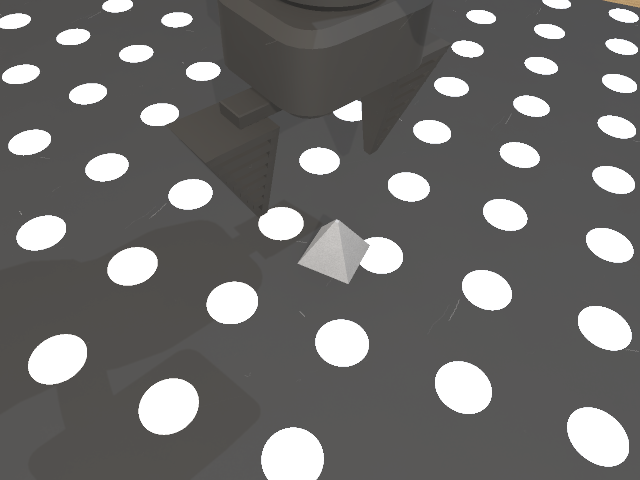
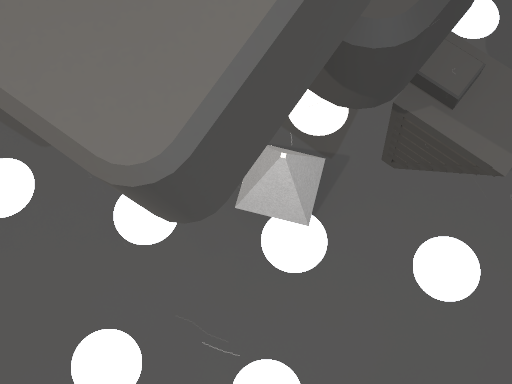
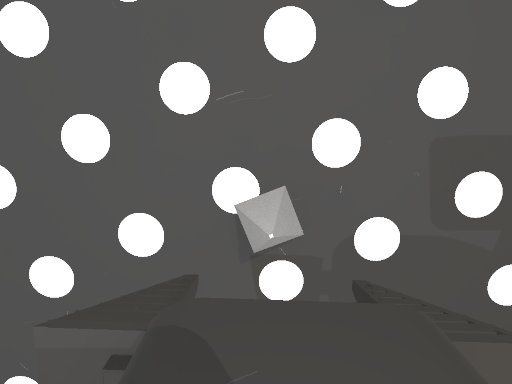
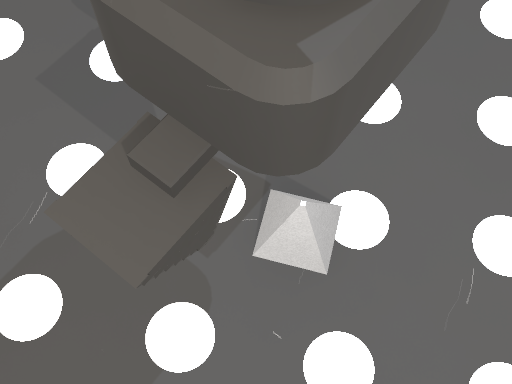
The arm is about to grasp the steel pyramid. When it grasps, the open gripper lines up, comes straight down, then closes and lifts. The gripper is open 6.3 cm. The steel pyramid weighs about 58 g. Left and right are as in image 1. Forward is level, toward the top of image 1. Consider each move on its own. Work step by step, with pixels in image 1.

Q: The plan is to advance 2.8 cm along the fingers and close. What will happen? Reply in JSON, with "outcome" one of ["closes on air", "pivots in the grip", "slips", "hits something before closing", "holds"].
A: Open fingertips: [267, 250] and [361, 193]
Their height above the table: 1.6 cm
Way in: clear.
Between the pads: nothing. They close 0.4 cm to the side of it.
Answer: {"outcome": "closes on air"}

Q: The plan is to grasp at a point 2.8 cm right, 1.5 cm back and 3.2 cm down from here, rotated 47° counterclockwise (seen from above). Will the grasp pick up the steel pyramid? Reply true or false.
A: Open fingertips: [372, 301] and [371, 203]
Their height above the table: 1.3 cm
Way in: clear.
Between the pads: nothing. They close 0.6 cm to the side of it.
Answer: false
